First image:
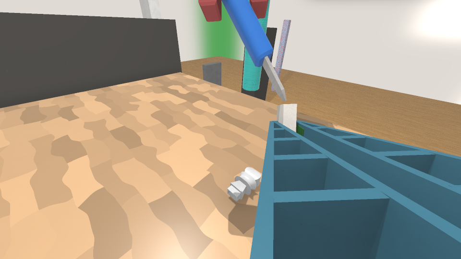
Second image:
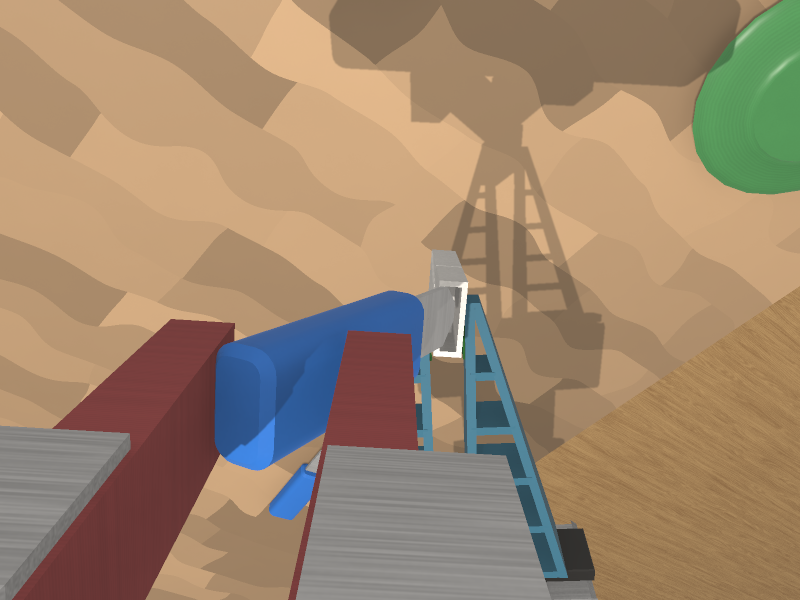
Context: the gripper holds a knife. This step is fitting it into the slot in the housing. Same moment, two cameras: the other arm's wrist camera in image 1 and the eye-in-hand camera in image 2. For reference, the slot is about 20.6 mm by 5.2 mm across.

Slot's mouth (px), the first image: [286, 104]
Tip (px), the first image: [285, 100]
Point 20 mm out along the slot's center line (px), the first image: [286, 77]
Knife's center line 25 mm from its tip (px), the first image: [270, 71]
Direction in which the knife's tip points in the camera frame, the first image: [0.46, 0.89, 0.01]
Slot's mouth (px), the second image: [450, 319]
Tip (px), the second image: [452, 311]
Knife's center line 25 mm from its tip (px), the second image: [416, 328]
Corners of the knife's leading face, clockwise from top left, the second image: [451, 302], [455, 302], [453, 320], [450, 320]
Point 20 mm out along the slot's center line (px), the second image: [455, 339]
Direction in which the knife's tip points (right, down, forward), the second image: [0.45, -0.16, 0.88]
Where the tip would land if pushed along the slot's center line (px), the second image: [451, 308]
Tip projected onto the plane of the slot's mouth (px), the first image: [285, 105]
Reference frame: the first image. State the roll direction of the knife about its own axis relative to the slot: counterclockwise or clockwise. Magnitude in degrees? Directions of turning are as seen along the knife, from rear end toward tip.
0°
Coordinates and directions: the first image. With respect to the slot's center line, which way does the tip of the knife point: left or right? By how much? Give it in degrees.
27° right
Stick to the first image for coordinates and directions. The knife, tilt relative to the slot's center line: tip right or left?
Right
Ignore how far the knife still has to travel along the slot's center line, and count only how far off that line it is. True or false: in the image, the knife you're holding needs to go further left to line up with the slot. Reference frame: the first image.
False
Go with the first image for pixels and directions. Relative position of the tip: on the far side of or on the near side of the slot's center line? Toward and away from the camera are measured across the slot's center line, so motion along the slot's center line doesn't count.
Far side
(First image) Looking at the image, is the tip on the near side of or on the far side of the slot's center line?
Far side
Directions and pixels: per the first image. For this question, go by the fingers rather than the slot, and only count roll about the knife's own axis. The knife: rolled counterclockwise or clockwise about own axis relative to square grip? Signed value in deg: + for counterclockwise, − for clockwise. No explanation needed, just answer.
0
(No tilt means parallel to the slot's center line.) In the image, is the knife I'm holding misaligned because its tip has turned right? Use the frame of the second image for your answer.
Yes
